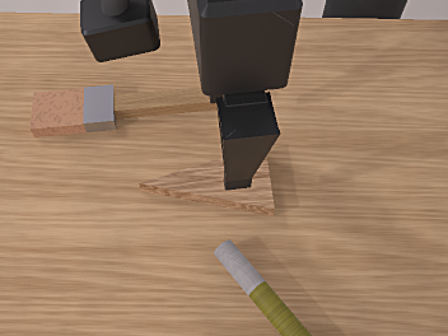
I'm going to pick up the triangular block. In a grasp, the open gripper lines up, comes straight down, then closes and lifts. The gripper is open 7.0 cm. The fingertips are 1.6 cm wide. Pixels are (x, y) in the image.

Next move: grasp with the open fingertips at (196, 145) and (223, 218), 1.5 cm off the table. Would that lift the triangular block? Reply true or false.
false
